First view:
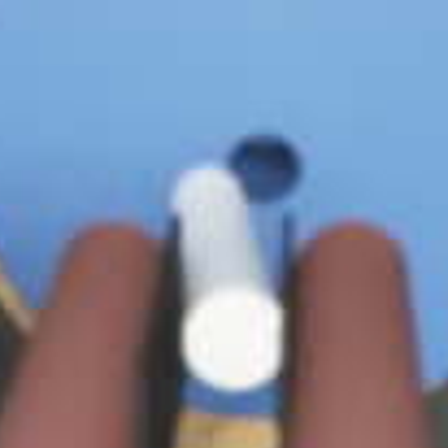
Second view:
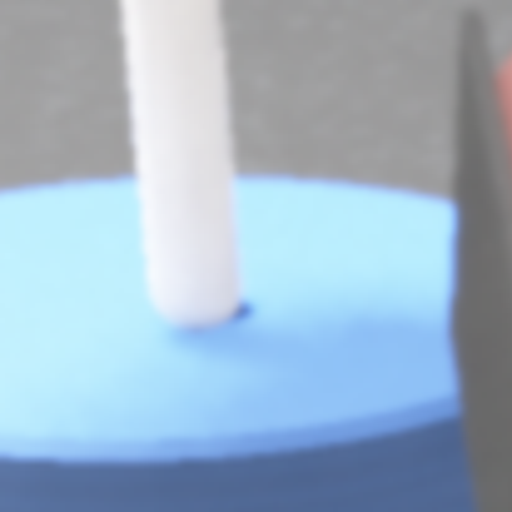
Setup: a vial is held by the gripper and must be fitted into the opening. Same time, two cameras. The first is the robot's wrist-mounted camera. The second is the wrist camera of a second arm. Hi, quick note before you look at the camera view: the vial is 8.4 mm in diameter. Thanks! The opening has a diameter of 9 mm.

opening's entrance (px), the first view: x=263, y=171
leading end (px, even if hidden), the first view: x=206, y=194
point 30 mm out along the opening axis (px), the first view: x=266, y=260
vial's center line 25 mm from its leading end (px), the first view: x=216, y=246
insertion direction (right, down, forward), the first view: [-0.05, -0.35, 0.94]
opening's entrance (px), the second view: x=208, y=307
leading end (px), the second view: x=200, y=330
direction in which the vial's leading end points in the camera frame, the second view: [0.09, 0.99, 0.11]
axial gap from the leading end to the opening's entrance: 0.3 mm
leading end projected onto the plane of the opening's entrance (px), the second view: x=201, y=332
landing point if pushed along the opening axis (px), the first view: x=206, y=194
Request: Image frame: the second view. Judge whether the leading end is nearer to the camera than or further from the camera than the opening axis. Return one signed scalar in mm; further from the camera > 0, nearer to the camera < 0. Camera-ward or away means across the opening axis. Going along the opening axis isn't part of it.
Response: -7.6
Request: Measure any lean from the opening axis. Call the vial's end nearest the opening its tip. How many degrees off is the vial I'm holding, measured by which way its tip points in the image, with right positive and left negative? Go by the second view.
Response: 3°
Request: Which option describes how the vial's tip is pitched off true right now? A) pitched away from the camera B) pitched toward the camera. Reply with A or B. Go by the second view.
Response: B
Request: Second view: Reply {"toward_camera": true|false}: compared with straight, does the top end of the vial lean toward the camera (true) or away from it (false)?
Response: {"toward_camera": false}
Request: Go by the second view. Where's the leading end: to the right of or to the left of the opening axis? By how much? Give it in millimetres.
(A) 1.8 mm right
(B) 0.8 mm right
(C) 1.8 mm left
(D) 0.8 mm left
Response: D
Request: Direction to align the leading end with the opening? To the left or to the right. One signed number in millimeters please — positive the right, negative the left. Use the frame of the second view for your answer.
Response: 0.8
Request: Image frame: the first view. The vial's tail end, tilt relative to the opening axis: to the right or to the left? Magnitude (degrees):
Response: 4 deg right
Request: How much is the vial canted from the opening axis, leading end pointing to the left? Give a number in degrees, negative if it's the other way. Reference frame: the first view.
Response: 4
